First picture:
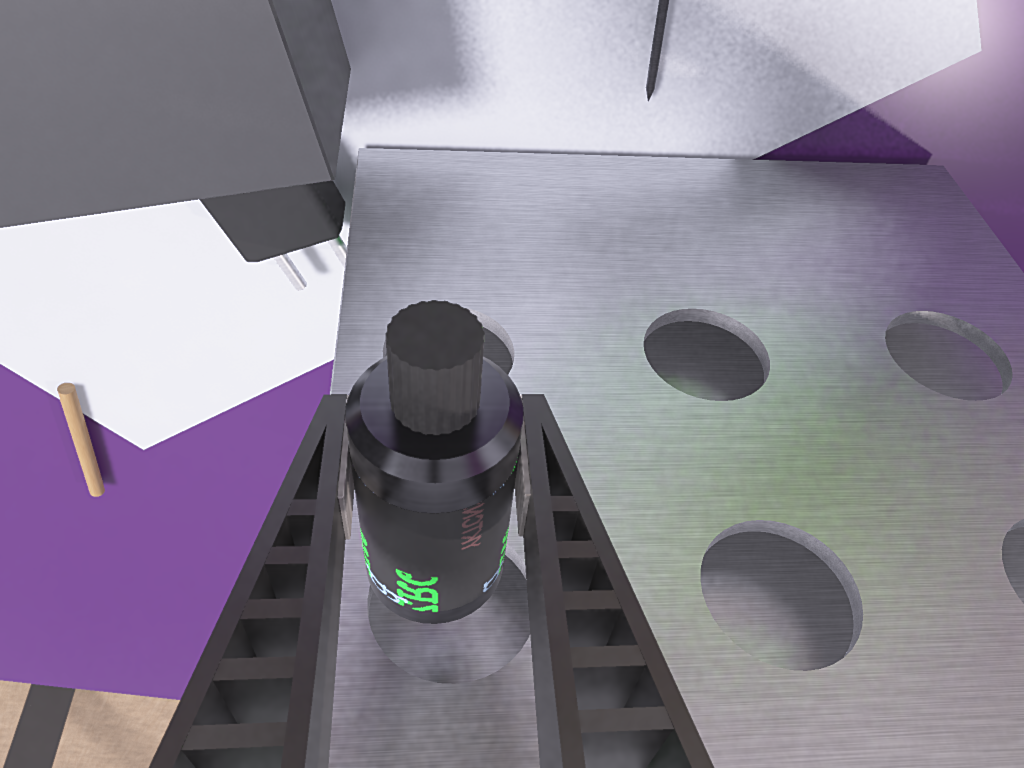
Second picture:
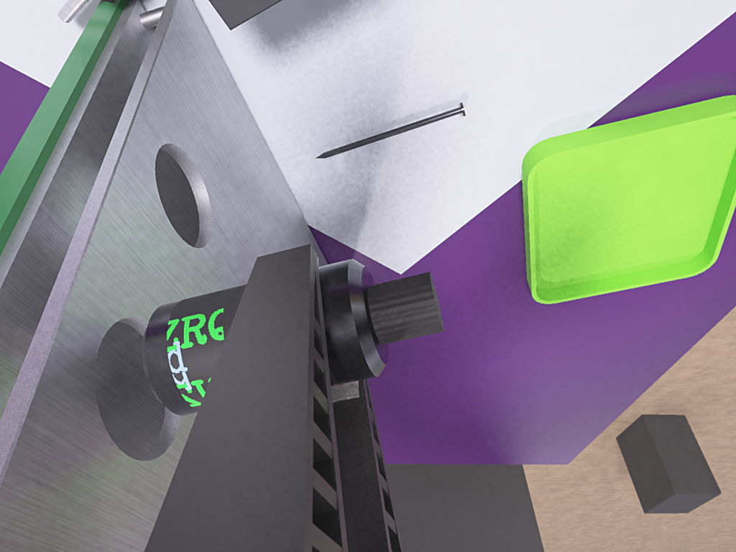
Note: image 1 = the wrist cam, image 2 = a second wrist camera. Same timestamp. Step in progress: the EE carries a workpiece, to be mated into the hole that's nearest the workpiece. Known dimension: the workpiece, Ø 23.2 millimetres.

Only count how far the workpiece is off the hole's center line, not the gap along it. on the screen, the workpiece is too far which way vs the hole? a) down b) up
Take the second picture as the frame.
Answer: b
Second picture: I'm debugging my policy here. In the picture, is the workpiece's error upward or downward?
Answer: Upward
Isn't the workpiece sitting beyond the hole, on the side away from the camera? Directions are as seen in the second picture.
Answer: No
